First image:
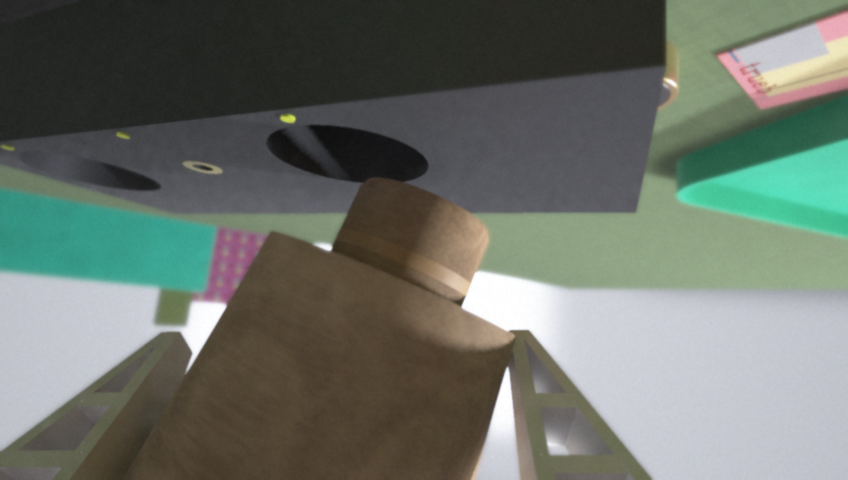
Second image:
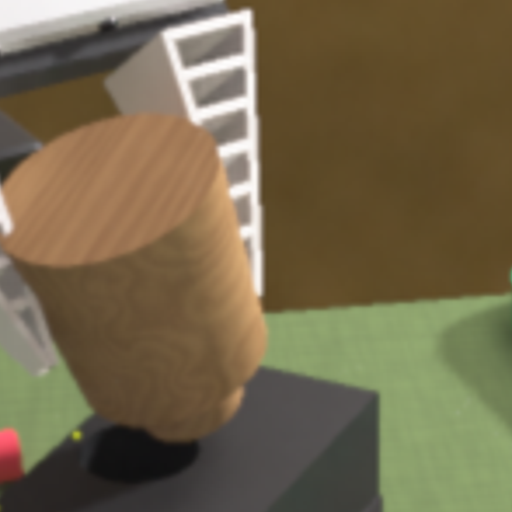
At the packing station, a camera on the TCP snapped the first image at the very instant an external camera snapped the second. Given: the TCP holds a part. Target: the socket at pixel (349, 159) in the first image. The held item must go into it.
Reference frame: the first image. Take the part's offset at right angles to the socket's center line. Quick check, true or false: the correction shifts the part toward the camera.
True
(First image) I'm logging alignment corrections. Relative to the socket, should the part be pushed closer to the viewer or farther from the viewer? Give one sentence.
It should be pushed closer to the viewer.
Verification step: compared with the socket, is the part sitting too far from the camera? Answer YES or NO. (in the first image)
YES
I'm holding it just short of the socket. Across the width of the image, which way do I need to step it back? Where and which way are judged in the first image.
To the left.
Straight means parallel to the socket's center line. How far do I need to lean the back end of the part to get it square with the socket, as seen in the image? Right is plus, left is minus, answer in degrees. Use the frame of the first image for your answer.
17.4°
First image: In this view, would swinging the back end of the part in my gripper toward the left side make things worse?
Yes
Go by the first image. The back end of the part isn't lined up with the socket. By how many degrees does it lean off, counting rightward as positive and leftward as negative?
-17.4°
